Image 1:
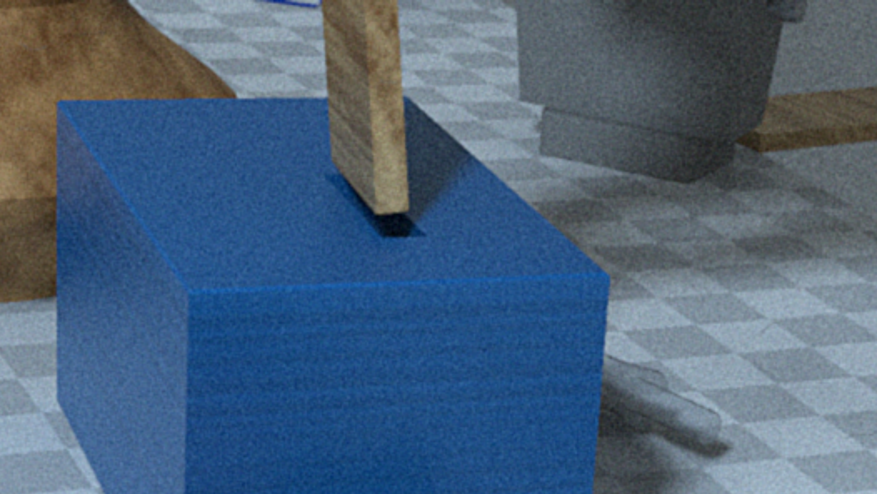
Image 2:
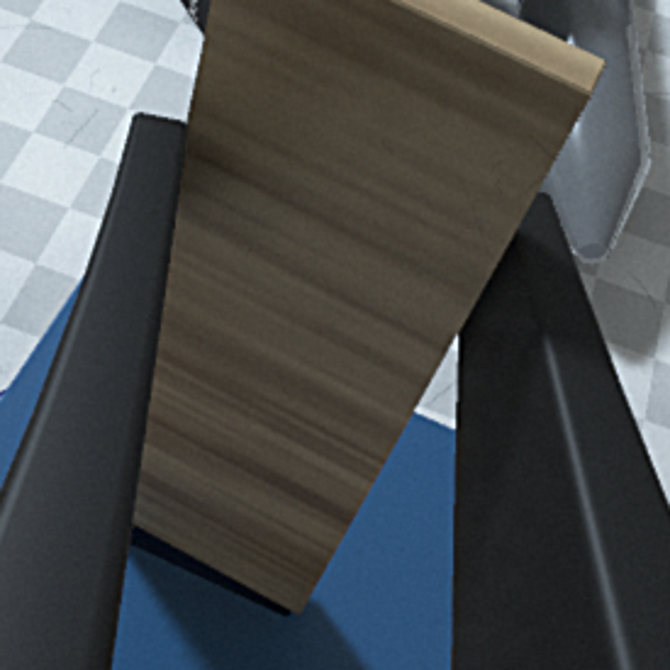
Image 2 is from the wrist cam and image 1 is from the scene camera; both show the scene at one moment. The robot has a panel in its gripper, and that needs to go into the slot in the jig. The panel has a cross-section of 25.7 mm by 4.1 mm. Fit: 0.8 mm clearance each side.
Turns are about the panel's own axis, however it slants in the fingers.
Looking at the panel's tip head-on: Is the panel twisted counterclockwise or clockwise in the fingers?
counterclockwise
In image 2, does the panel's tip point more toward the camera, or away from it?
away
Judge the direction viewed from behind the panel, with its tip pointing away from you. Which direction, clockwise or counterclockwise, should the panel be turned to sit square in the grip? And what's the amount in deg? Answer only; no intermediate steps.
counterclockwise, 22°
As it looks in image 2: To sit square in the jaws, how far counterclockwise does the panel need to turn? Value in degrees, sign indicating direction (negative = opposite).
22
